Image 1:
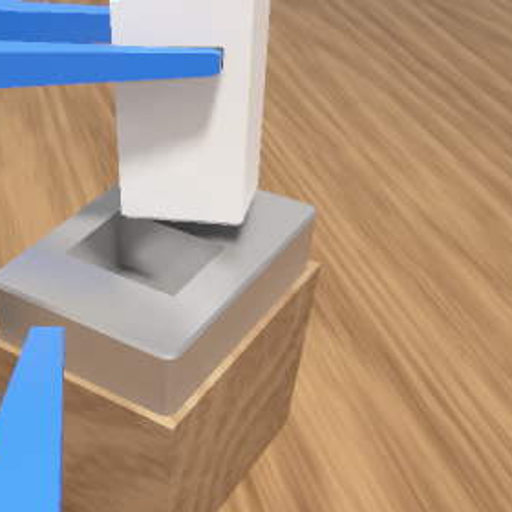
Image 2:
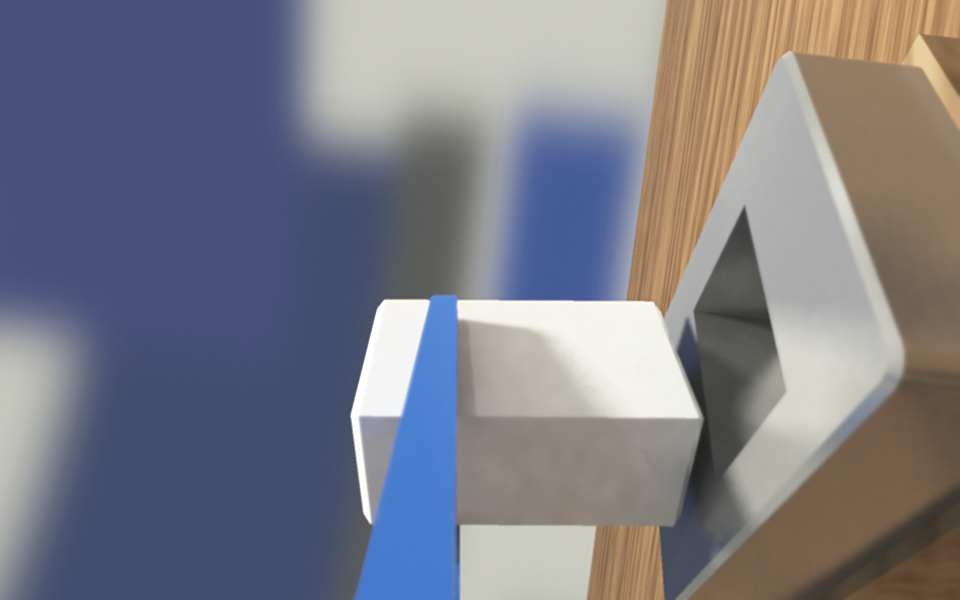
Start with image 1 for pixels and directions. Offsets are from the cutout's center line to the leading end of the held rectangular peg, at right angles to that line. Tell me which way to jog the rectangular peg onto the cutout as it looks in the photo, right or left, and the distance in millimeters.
Left, 11 millimeters

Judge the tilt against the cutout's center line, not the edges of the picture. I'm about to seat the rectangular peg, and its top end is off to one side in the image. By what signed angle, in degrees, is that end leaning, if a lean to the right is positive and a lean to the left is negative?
-3°

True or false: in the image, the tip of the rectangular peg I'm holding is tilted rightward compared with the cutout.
True

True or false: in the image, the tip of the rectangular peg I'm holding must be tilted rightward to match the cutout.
False

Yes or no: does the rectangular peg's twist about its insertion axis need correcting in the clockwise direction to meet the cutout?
Yes

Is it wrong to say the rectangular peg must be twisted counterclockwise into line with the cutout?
Yes

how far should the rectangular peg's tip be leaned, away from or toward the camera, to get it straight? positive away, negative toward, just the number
+6°

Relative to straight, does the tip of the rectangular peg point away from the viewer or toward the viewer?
toward

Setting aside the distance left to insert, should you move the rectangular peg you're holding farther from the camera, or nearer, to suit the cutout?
Nearer

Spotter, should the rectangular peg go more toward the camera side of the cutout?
Yes
